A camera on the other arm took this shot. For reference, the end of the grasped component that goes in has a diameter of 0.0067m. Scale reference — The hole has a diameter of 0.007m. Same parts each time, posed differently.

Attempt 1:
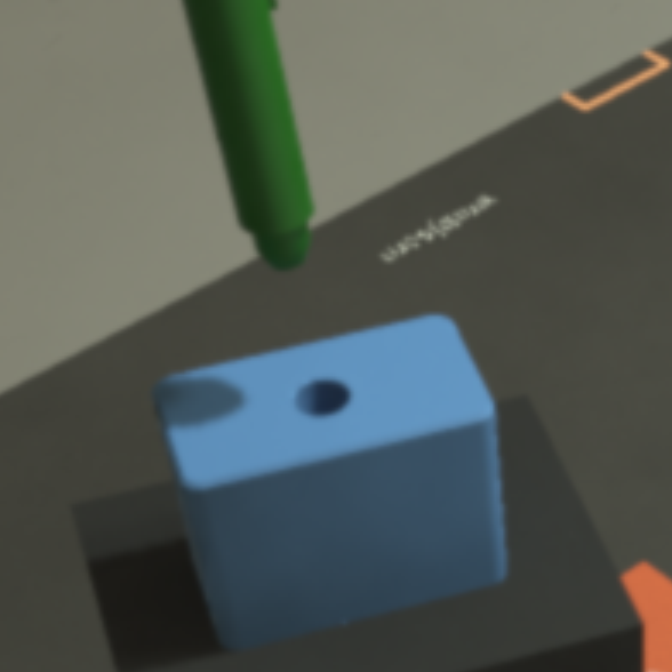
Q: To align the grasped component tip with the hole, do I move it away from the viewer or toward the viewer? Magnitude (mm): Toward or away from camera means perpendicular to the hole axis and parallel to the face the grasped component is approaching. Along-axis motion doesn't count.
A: toward, 2.3 mm

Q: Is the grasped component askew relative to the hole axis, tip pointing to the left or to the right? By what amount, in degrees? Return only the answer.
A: right, 3 degrees

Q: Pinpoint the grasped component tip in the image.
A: (287, 261)

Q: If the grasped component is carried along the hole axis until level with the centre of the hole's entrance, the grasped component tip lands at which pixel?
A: (308, 386)

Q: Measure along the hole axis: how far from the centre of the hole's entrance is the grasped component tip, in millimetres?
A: 18.3 mm

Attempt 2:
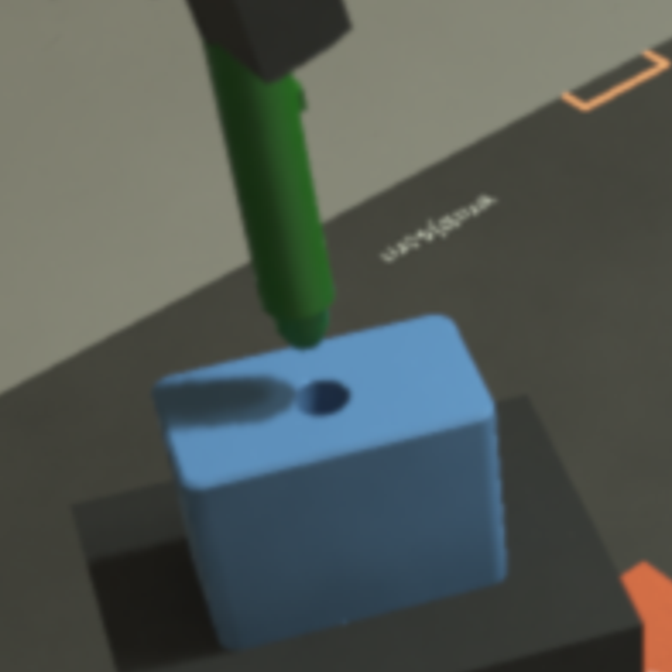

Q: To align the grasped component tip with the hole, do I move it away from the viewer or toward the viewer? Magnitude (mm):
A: toward, 1.3 mm

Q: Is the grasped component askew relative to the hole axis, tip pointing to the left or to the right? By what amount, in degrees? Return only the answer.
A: right, 2 degrees

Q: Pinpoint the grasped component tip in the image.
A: (305, 340)

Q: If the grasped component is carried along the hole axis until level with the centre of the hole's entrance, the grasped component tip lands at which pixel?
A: (314, 391)

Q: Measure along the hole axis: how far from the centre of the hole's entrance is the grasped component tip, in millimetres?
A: 7.6 mm

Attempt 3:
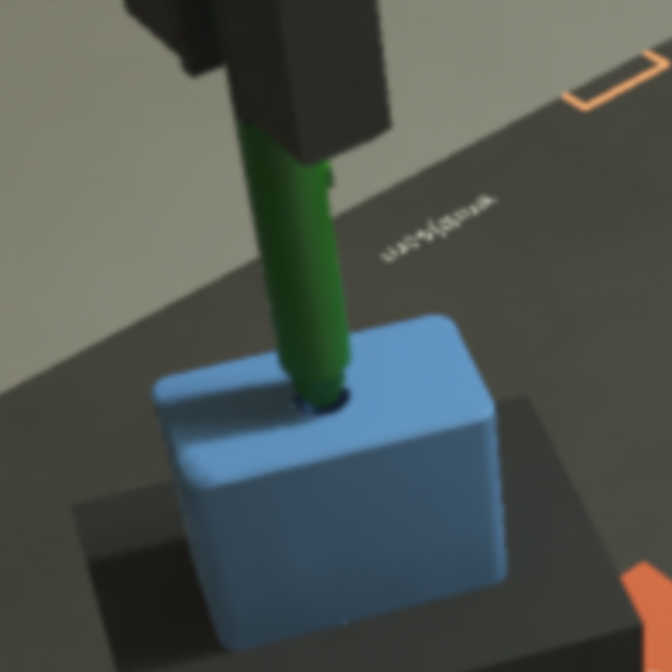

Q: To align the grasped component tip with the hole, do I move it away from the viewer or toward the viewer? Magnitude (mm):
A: 0.0 mm

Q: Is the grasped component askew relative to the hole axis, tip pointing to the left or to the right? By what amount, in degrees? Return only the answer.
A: 0 degrees

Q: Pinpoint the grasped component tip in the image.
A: (321, 396)

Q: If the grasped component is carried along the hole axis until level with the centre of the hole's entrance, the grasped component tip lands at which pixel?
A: (321, 397)

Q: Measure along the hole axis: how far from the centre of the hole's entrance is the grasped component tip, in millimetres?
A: 0.2 mm

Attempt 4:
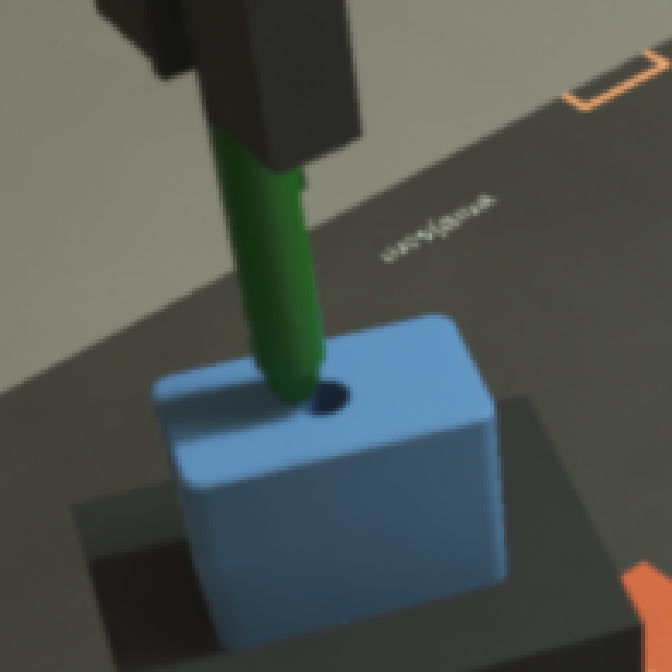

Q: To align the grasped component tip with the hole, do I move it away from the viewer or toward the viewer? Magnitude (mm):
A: toward, 1.1 mm

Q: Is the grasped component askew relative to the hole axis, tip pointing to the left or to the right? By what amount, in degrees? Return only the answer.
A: 0 degrees

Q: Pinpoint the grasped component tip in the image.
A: (296, 393)

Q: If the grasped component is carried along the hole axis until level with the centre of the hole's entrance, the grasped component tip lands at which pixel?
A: (296, 394)

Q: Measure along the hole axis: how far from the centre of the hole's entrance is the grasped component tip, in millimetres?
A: 0.2 mm

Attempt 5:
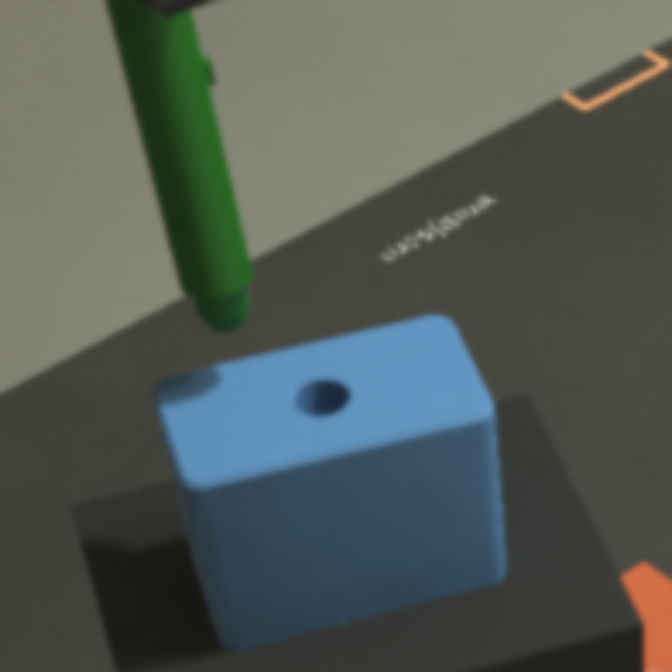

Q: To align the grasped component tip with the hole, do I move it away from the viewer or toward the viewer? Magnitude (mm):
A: toward, 6.6 mm

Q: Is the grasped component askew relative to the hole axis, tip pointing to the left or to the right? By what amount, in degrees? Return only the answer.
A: right, 2 degrees

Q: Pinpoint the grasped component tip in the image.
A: (227, 324)

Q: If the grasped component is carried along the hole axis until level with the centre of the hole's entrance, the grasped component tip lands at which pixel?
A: (238, 375)

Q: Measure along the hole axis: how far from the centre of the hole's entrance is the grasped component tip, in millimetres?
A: 7.8 mm

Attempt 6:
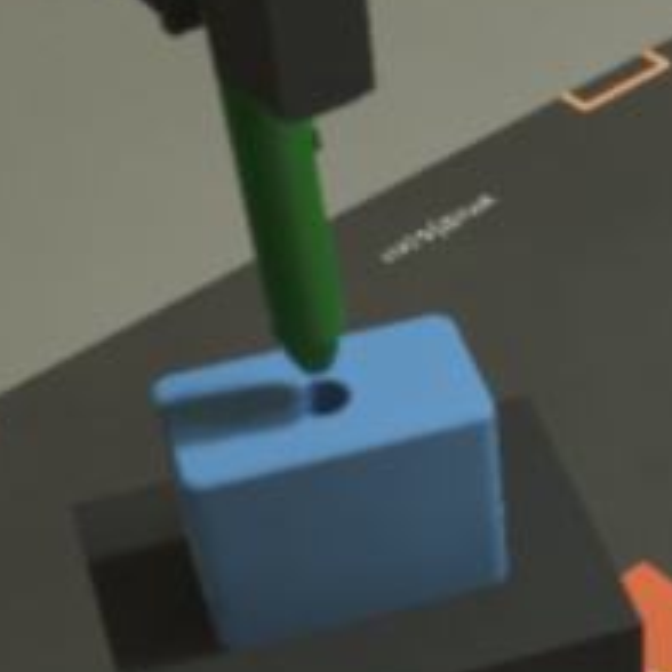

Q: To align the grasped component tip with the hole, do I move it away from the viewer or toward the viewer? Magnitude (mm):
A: 0.0 mm

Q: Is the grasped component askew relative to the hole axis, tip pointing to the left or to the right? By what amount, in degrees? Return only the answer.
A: right, 2 degrees

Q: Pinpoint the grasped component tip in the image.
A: (315, 363)

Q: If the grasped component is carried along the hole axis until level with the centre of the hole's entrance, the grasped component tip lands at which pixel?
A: (321, 396)

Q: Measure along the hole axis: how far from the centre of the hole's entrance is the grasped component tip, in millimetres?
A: 5.0 mm

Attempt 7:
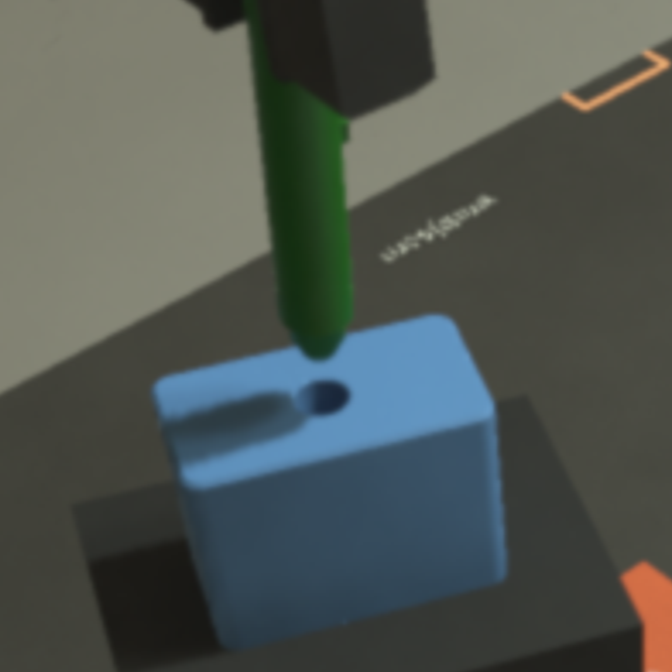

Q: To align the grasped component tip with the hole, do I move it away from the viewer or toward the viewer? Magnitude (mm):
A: away, 1.2 mm

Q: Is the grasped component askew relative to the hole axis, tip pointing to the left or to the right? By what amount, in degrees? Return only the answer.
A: left, 3 degrees

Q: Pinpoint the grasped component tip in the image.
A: (319, 349)

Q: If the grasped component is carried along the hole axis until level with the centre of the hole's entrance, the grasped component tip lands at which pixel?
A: (327, 402)

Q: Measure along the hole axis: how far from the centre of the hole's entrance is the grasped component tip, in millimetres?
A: 8.0 mm

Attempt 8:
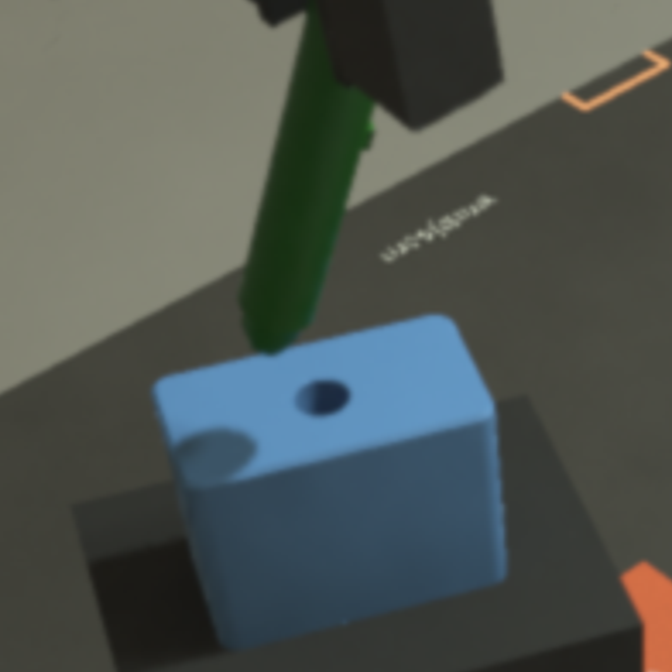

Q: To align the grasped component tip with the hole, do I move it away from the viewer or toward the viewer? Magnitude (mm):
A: away, 6.1 mm

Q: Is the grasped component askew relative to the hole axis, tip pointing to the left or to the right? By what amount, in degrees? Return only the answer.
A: left, 19 degrees

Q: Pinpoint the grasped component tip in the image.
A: (266, 343)

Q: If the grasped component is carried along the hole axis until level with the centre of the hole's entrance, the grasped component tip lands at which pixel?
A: (283, 435)

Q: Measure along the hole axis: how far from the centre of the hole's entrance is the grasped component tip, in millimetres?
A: 13.7 mm
